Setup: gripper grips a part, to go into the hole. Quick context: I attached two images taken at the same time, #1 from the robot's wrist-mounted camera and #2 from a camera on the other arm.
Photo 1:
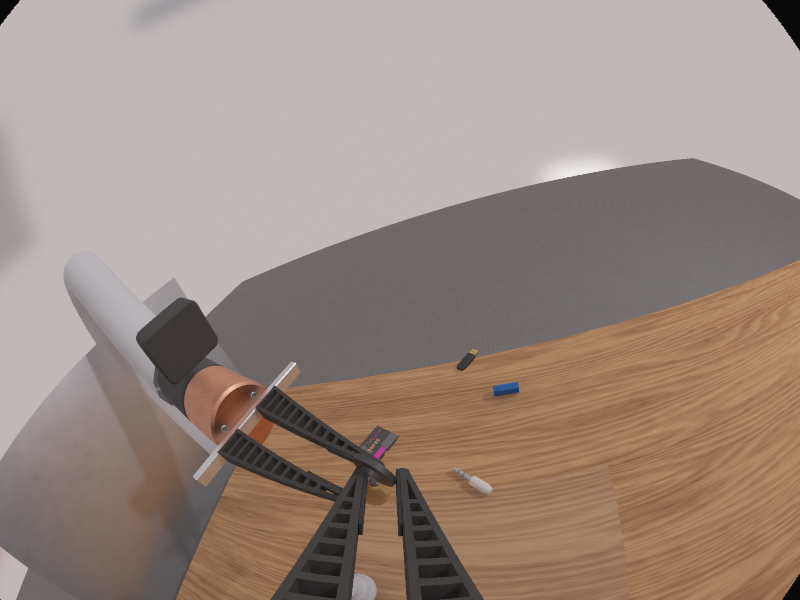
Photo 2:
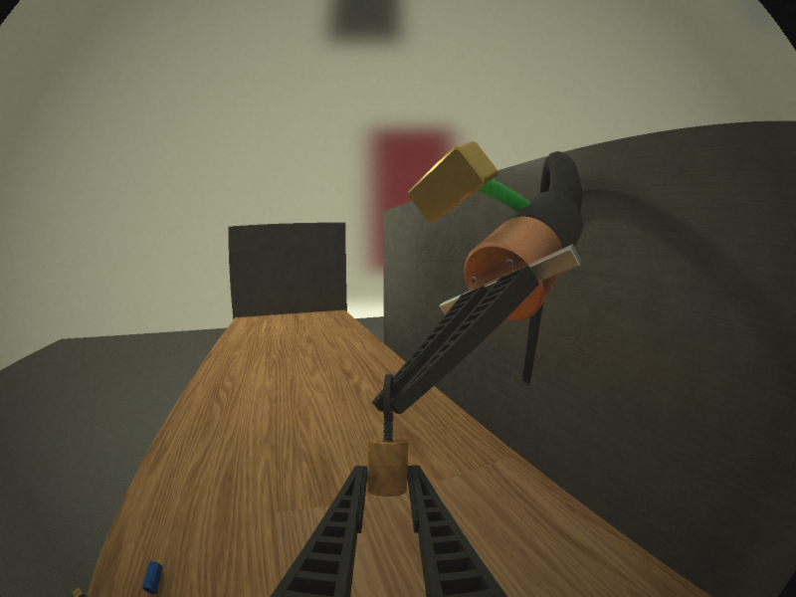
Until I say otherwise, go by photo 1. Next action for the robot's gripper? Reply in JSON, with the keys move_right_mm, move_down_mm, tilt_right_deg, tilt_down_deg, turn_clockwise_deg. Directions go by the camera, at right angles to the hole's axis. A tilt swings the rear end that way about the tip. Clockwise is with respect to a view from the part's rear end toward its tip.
{"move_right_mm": -0.1, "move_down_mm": 0.0, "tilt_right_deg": 0, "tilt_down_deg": 0, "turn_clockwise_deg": 0}
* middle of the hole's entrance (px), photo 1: (374, 481)
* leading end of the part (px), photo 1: (375, 481)
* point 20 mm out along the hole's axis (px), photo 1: (374, 471)
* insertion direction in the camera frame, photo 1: [-0.03, 0.71, 0.70]
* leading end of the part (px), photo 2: (387, 440)
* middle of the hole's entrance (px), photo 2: (388, 441)
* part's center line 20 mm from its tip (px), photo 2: (388, 397)
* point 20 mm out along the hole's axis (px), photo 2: (389, 397)
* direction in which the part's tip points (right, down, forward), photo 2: [-0.02, 0.96, -0.27]
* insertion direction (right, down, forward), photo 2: [-0.02, 0.96, -0.28]
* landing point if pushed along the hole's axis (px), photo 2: (387, 441)
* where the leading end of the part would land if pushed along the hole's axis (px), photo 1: (375, 481)
